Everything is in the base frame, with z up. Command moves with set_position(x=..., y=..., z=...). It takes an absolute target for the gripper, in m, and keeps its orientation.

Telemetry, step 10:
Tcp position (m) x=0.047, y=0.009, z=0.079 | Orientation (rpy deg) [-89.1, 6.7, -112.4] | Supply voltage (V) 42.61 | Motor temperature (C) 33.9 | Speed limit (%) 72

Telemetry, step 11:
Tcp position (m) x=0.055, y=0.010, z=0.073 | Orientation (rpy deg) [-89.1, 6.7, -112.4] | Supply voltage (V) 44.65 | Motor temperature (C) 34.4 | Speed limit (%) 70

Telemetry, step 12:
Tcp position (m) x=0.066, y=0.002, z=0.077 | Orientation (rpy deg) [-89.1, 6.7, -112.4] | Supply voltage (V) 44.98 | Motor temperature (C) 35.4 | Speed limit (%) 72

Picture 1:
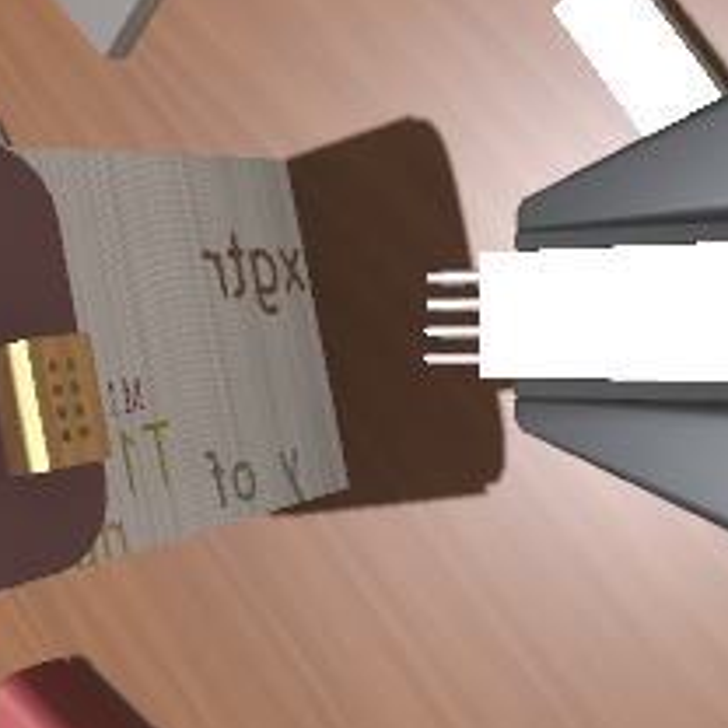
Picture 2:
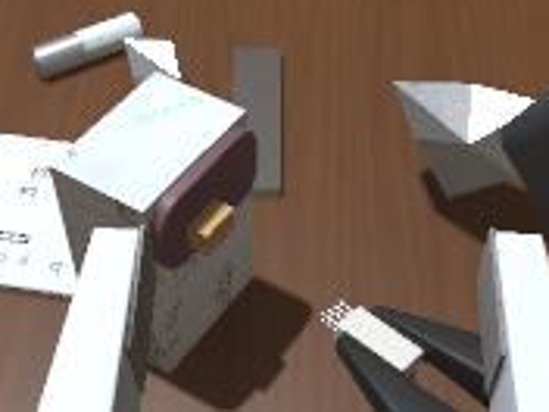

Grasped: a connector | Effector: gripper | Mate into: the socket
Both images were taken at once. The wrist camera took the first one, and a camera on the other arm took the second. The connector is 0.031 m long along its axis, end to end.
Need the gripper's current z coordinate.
0.077 m

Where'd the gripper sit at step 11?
x=0.055, y=0.010, z=0.073

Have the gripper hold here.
set_position(x=0.066, y=0.002, z=0.077)
